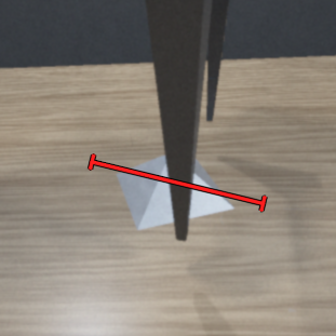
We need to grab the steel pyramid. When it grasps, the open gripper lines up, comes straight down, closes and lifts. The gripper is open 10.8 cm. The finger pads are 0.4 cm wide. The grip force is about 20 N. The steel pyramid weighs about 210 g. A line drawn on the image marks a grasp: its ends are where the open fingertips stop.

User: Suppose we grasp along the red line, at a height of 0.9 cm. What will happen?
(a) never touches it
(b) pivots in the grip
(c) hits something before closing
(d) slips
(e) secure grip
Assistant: d
